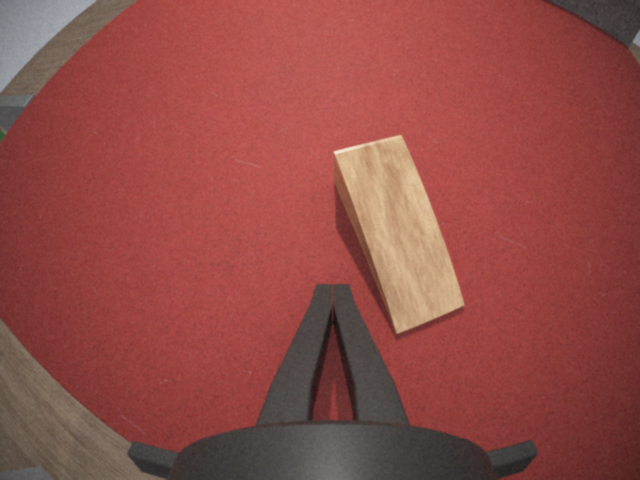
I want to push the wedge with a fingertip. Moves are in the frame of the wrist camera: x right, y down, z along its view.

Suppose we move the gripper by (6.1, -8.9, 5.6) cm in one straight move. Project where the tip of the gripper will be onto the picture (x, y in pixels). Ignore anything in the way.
(410, 158)

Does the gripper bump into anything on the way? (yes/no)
yes
